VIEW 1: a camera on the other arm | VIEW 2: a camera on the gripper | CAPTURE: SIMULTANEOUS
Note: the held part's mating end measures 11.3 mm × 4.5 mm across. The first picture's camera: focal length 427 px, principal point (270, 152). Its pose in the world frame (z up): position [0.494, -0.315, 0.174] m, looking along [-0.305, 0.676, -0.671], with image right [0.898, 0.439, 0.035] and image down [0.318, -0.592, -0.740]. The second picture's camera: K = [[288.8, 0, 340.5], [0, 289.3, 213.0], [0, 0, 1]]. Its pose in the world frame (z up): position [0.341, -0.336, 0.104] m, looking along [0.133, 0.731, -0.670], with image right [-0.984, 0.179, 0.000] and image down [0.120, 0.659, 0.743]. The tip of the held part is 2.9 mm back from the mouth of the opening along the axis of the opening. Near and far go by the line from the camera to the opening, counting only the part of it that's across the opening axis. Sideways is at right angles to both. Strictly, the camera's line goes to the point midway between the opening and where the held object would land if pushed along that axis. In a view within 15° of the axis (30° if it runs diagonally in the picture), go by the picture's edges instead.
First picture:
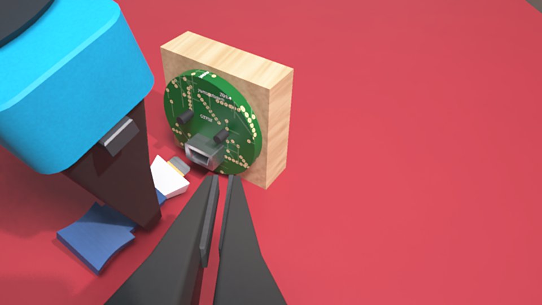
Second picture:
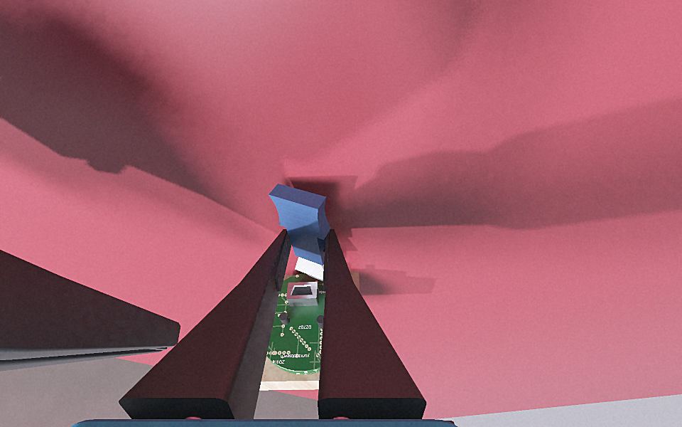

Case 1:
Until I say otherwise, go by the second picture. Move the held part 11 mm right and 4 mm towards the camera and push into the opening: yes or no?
No. That move goes the wrong way. Turn the held part 24 deg counterclockwise, as seen from its rear end. Move the held part 11 mm left and 4 mm towards the camera. Then push it straight in.
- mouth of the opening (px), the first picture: (198, 157)
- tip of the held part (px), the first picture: (183, 163)
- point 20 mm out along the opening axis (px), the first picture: (172, 179)
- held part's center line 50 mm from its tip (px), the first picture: (111, 225)
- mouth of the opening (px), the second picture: (302, 290)
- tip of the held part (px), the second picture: (317, 276)
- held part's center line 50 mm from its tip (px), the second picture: (304, 223)
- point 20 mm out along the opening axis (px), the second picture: (295, 273)
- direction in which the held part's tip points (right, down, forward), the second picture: [0.07, 0.67, 0.74]
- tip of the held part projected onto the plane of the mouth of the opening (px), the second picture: (318, 278)
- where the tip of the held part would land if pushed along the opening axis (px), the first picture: (186, 160)
